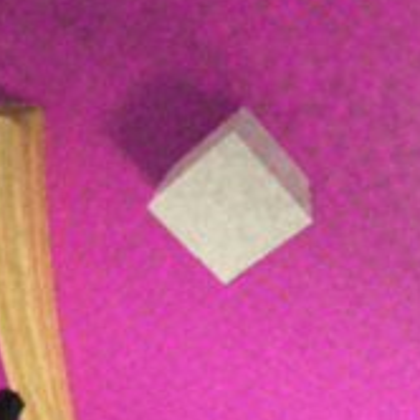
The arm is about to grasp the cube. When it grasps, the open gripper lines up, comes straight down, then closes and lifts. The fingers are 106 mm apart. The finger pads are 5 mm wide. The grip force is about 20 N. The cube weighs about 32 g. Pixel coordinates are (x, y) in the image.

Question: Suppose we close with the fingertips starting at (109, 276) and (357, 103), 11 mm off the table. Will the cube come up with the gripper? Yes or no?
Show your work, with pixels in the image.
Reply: Way in: clear.
The fingers overlap it by 22 mm from their tips.
Width at the pads: 32 mm
Once gripped, the pads press on it head-on.
Weight: about 32 g
Center of mass: (234, 190), 0 mm horizontally from the middle of where it's gripped
The pads can hold that.
Answer: Yes
